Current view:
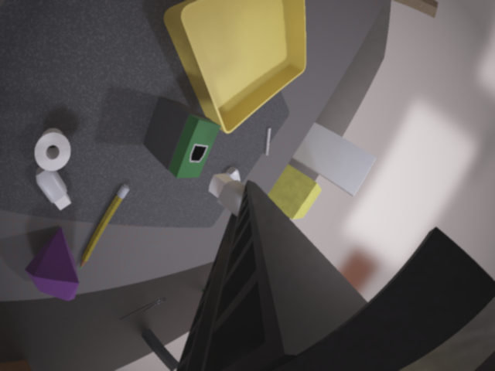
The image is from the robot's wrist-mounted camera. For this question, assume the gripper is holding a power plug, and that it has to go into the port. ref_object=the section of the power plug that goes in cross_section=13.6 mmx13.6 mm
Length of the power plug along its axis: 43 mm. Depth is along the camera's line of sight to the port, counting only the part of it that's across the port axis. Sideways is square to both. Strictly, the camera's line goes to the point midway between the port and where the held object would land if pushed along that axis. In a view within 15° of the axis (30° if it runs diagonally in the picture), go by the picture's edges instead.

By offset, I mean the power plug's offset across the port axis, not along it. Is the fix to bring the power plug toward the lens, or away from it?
Away from the lens, 3.0 mm.
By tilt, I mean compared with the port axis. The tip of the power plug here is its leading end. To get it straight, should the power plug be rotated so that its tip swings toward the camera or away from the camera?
Away from the camera
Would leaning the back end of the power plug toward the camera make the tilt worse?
No
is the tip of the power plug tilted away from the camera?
no
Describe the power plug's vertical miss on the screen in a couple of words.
Too far down
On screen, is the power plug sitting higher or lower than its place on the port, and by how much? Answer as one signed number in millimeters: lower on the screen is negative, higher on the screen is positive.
-8.5 mm
